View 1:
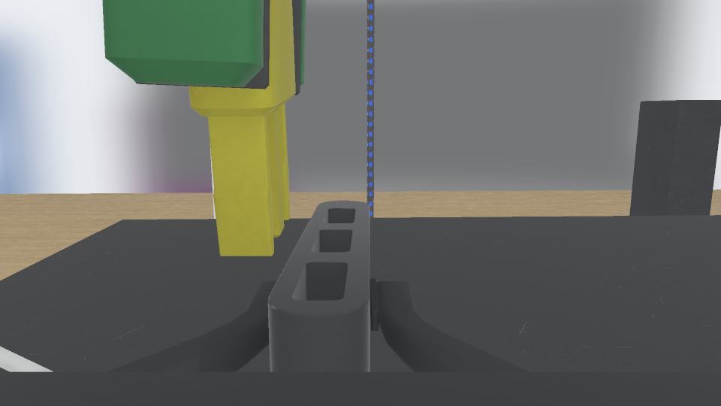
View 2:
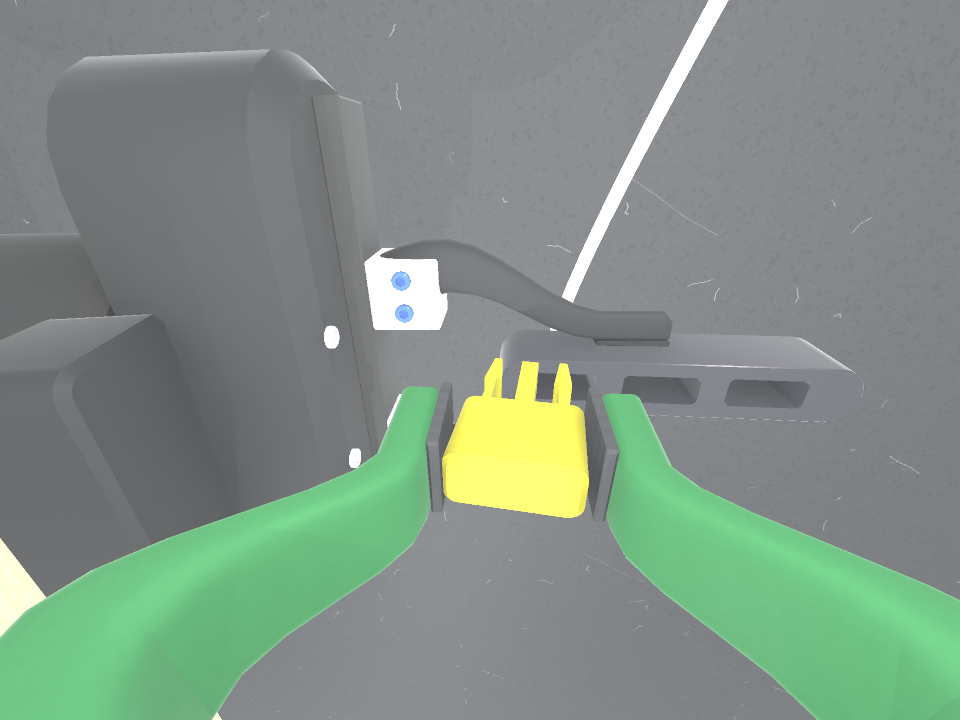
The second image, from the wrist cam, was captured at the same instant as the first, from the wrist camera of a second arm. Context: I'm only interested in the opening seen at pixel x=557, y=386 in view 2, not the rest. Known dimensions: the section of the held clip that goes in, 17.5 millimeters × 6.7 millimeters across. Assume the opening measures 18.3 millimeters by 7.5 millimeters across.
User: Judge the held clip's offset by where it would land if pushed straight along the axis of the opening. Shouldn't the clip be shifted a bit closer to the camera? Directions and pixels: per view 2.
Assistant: No
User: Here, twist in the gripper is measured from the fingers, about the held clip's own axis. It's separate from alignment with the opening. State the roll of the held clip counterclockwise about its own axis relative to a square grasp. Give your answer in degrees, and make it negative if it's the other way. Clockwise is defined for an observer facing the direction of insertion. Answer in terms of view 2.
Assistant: 0
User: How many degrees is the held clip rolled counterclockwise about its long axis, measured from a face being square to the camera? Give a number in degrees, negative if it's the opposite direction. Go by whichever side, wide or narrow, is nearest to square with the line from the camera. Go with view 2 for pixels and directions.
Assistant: 5
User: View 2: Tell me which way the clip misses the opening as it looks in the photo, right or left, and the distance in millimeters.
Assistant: Left, 6.0 millimeters
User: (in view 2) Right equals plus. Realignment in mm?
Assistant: 6.0 mm
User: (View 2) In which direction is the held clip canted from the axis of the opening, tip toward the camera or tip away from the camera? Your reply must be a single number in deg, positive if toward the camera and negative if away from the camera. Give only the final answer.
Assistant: -1
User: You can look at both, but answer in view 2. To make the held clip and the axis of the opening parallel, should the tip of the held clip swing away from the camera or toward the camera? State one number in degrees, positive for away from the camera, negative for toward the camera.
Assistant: -1
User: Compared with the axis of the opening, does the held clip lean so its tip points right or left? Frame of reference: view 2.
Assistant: Right
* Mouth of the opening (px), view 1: (322, 279)
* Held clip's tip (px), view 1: (258, 234)
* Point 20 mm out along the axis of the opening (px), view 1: (321, 153)
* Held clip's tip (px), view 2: (529, 374)
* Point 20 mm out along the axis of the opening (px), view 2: (567, 435)
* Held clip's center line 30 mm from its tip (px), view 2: (515, 463)
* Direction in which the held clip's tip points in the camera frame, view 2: [0.19, -0.45, 0.87]
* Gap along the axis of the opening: 9.2 mm
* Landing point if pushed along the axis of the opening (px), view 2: (528, 356)
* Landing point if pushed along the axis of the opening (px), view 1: (260, 296)
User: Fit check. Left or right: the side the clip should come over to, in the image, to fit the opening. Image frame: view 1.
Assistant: Right
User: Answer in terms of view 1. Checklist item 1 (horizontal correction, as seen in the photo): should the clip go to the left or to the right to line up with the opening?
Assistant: Right
